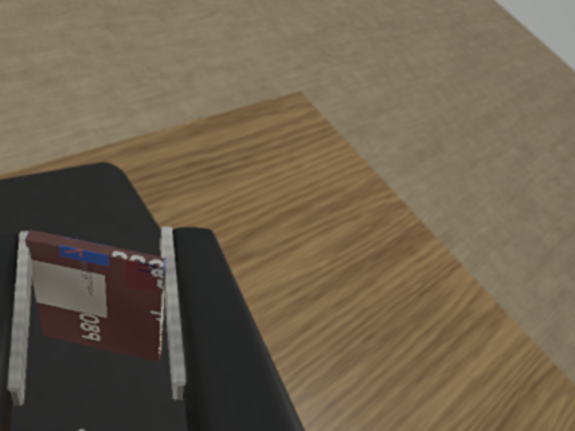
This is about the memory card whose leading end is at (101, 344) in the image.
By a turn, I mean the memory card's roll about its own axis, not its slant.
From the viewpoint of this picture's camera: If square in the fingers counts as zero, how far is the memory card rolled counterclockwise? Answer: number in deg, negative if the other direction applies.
-16.7
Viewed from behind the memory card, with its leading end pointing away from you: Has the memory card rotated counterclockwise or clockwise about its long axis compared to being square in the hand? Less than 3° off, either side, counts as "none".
clockwise
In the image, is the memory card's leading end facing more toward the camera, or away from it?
away
